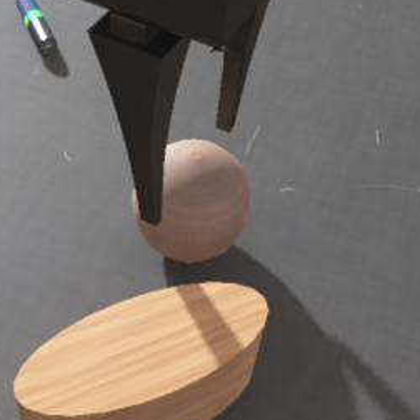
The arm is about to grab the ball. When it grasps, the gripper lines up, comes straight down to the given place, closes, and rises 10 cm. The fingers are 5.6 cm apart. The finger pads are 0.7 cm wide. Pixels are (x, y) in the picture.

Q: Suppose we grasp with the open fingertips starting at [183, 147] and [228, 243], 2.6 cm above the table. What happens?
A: It's held firmly, and lifts cleanly.
